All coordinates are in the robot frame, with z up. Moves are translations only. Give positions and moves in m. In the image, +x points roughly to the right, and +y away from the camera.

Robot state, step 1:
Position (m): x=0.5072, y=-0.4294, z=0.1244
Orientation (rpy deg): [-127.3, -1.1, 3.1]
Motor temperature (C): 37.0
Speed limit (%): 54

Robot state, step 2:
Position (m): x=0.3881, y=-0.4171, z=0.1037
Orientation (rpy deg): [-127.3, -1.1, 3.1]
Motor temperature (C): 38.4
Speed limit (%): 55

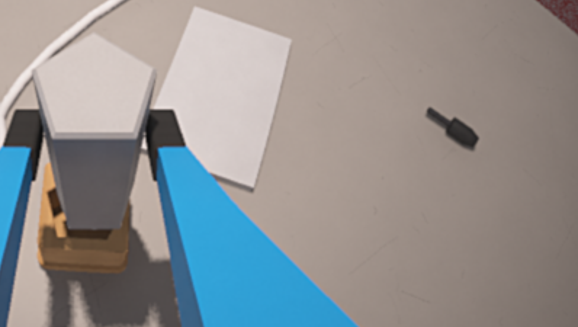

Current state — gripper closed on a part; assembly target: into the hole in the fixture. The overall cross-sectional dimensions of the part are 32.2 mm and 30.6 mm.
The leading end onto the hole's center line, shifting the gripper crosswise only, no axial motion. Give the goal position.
x=0.3844, y=-0.4188, z=0.1037
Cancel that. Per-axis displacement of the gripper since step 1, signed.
x=-0.1191, y=0.0123, z=-0.0207
